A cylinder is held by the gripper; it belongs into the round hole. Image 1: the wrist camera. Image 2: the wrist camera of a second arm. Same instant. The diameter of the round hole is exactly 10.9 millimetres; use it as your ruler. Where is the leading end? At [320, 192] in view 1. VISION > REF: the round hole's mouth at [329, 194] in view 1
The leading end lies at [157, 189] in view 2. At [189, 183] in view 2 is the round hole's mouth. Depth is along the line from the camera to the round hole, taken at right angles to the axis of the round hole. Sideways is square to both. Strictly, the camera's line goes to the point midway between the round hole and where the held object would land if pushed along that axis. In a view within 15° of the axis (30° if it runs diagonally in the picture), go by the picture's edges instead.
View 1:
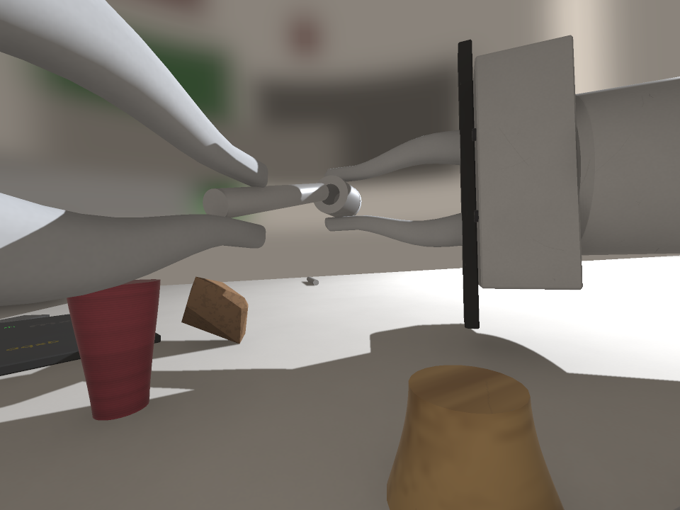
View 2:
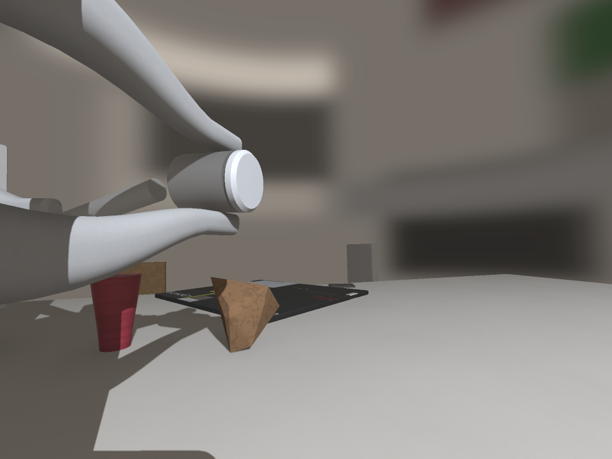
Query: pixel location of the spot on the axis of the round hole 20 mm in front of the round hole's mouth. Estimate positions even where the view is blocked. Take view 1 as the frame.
[312, 185]
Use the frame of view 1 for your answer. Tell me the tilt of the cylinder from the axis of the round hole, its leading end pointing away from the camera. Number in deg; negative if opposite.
9
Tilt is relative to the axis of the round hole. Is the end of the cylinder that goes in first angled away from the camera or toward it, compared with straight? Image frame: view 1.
away
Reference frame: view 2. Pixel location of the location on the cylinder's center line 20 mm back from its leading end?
[115, 204]
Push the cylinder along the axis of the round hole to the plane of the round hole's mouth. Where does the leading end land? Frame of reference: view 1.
[331, 197]
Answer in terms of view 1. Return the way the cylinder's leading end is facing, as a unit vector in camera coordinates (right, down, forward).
[0.33, -0.23, 0.91]
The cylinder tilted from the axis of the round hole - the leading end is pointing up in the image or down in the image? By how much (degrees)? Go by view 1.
13° up
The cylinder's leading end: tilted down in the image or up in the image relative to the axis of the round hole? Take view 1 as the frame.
up
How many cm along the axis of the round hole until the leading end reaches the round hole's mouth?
1.29 cm
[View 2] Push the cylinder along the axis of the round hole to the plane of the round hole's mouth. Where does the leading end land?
[187, 188]
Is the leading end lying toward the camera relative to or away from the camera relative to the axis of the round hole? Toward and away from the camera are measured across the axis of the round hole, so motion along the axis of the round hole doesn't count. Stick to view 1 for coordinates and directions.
toward
